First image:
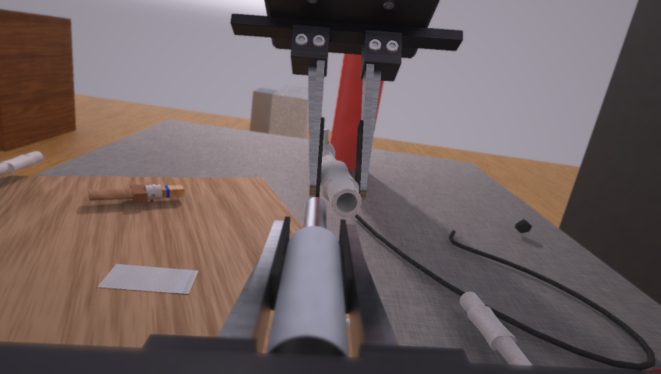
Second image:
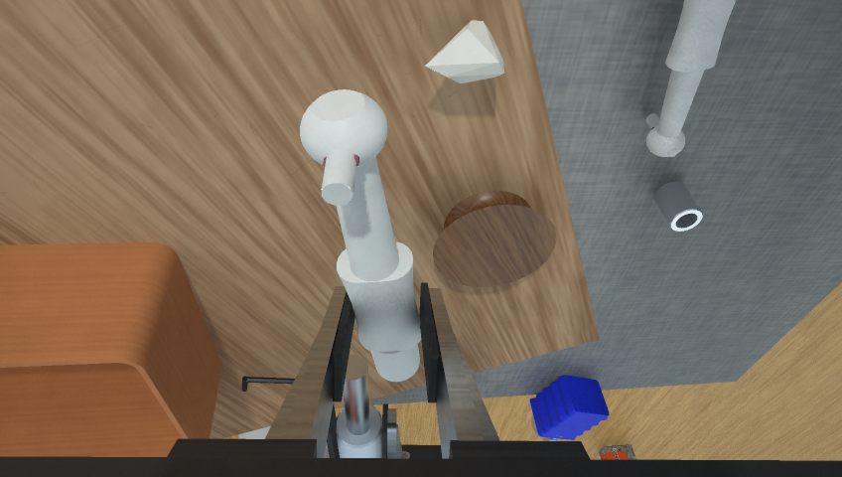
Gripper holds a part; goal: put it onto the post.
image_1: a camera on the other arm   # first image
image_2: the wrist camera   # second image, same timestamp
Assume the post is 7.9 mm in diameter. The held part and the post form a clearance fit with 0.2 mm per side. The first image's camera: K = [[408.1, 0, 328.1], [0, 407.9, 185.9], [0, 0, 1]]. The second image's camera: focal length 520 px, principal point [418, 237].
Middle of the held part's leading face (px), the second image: [397, 361]
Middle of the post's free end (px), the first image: [316, 206]
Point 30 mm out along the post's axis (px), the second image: [348, 302]
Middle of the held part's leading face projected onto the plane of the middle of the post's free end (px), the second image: [397, 369]
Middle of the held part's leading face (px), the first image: [346, 202]
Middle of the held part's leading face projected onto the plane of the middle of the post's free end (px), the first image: [347, 206]

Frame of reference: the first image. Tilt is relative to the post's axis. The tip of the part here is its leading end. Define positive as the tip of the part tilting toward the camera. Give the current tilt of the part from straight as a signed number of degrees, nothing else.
-2

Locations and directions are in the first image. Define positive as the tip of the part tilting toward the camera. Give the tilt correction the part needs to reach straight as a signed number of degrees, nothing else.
2
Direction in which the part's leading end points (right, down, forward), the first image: [0.14, 0.33, -0.93]
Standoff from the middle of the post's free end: 4.6 mm

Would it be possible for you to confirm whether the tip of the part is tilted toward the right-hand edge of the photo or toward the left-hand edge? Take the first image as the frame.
It is tilted toward the right-hand edge.

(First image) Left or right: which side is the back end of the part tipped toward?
Left

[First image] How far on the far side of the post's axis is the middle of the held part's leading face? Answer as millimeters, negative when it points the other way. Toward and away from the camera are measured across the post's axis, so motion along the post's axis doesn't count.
0.6
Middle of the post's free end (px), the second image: [353, 366]
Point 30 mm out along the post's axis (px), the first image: [317, 183]
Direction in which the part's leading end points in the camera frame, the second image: [0.08, 0.66, 0.75]
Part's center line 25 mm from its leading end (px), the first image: [337, 182]
